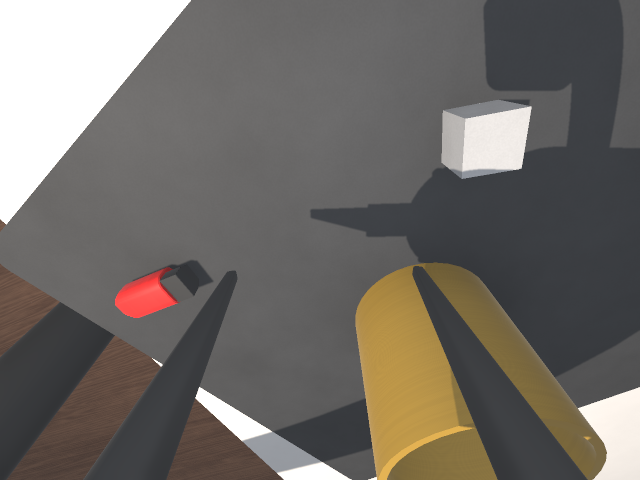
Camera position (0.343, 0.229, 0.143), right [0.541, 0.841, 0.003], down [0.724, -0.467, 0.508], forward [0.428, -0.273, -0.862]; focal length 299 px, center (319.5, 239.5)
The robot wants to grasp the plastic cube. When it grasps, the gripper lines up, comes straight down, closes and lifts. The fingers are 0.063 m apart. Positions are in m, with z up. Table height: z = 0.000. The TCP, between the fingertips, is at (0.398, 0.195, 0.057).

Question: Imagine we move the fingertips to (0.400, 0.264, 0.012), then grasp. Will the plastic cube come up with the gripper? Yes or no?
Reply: Yes

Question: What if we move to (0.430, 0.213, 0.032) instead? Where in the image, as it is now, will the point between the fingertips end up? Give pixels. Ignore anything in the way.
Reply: (393, 270)

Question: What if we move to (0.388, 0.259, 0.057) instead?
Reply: (493, 150)

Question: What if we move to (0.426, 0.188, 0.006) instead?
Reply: (339, 256)

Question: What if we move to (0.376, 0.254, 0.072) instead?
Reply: (493, 135)
